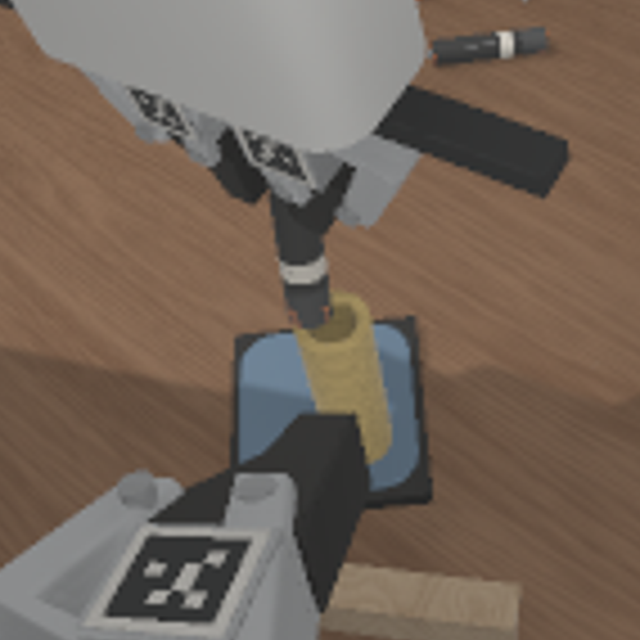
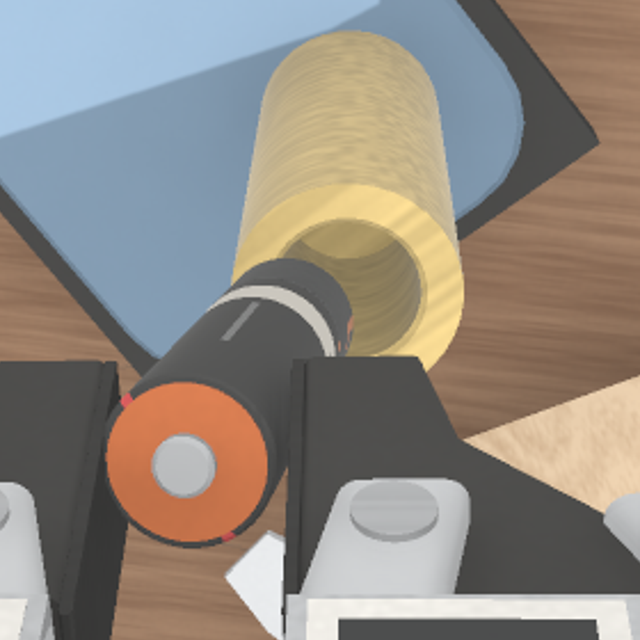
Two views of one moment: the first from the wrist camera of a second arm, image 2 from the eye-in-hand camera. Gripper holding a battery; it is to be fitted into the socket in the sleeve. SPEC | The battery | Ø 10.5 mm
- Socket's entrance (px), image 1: [332, 321]
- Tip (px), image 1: [310, 315]
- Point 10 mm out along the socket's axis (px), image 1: [325, 294]
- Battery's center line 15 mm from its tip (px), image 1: [302, 264]
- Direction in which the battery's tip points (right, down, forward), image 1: [-0.03, 0.73, 0.68]
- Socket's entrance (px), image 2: [346, 294]
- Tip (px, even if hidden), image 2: [287, 322]
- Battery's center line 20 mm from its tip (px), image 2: [249, 375]
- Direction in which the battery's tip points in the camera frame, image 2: [0.22, -0.17, 0.96]
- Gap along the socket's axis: 1.4 mm
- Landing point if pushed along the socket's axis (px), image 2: [288, 316]
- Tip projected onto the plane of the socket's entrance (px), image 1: [311, 319]

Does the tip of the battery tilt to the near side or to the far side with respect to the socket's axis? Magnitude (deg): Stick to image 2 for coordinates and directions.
11 degrees to the far side

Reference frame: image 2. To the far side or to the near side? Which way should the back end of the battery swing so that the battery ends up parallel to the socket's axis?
Far side

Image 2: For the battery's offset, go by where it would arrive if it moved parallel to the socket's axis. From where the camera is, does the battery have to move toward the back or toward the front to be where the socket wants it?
front

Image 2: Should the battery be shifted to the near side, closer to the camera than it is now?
Yes

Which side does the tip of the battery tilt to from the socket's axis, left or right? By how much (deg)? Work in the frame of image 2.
6 degrees right

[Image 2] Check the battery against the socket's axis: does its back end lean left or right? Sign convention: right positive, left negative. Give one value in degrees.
-6

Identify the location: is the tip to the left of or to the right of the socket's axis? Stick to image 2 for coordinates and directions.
Left
